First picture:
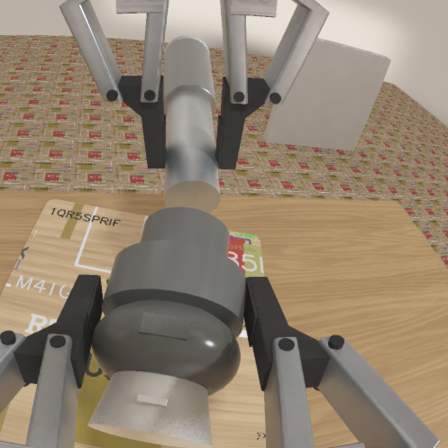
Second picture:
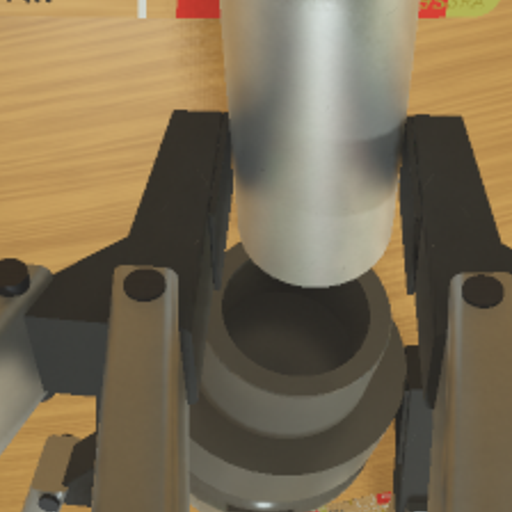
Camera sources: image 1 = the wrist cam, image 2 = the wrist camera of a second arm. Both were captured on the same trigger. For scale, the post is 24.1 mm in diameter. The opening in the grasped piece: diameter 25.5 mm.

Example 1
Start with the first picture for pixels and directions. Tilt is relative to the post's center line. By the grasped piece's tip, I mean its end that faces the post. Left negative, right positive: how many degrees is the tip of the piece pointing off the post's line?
8.4°

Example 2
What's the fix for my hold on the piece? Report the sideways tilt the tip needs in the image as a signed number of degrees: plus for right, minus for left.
-8.4°
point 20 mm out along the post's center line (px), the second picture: [313, 284]
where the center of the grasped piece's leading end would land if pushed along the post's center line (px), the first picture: [185, 192]
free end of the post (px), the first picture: [192, 199]
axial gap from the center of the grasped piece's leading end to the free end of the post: 21.2 mm
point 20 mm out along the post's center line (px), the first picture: [193, 238]

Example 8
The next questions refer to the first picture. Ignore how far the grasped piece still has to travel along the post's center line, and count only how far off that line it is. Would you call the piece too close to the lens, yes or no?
Yes
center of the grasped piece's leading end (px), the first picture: [186, 234]

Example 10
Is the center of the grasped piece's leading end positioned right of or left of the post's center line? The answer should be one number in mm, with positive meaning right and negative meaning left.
-2.6
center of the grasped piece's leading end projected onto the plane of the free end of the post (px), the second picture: [296, 244]
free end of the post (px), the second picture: [315, 221]
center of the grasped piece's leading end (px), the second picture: [296, 309]
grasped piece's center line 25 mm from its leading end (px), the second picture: [277, 368]
